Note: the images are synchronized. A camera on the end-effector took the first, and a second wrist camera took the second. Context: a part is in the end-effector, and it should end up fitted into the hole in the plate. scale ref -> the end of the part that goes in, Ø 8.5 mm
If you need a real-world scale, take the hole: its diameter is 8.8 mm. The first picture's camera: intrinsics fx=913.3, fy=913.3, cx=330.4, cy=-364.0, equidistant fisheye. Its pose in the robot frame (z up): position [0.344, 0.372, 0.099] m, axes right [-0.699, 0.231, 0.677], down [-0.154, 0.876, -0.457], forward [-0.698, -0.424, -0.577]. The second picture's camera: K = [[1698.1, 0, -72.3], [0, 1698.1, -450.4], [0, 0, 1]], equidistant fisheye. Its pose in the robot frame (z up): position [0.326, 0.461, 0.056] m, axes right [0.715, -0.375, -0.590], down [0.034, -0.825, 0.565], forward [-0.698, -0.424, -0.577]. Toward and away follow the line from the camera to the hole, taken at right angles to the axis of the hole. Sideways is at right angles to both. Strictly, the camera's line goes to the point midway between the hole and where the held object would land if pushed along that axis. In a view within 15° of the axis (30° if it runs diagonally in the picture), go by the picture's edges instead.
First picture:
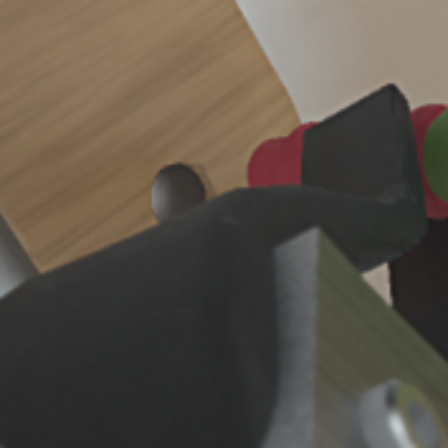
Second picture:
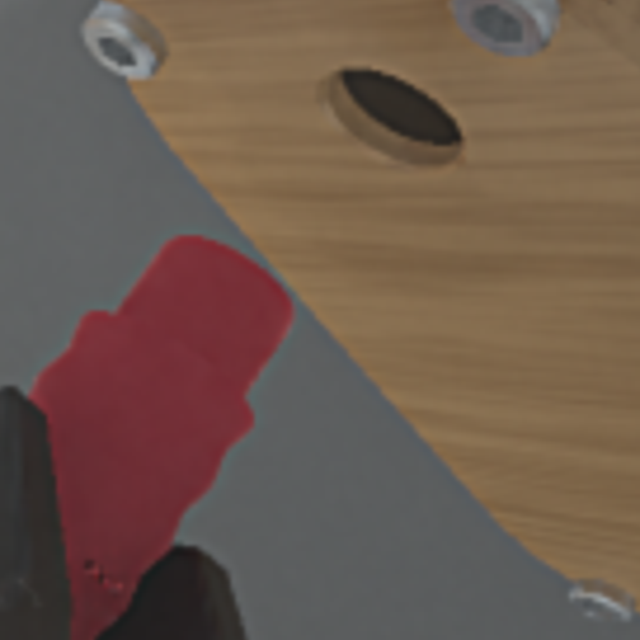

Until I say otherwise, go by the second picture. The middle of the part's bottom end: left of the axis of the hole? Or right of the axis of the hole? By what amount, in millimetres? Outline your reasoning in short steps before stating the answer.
Tip at (230, 280), hole at (391, 123)
Gap along the axis ≈ 11.9 mm
Pushed straight in, it lands at (333, 123)
Its miss has a component of 49.0 px left
Scale that way ≈ 17.04 px/mm
Offset = 49.0 / 17.04 = 2.9 mm
Answer: 2.9 mm left
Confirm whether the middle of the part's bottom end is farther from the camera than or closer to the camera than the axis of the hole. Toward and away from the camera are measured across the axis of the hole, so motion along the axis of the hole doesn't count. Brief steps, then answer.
The second picture: tip at (230, 280), hole at (391, 123)
The first picture: tip at (276, 175), hole at (185, 198)
Let g be the gap along the axis, d the offset away from the second picture's camera, and s the offset to the right in the second picture
s ≈ -2.9 mm
In the second picture it looks 12.0 mm out along the axis: 0.87 g + 0.49 d + 0.01 s = 12.0
In the first picture it looks -2.4 mm across the axis (down is positive): -0.95 d - 0.3 s = -2.4
Solving: g = 11.9 mm, d = 3.4 mm
Answer: Farther
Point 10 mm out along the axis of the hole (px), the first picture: (238, 197)
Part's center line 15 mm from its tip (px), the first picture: (376, 167)
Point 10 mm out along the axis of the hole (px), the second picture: (305, 260)
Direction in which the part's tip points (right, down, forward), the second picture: [0.59, -0.56, 0.58]
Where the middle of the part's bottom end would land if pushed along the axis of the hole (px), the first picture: (212, 178)
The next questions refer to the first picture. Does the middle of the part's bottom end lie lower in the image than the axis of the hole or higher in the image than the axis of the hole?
Higher
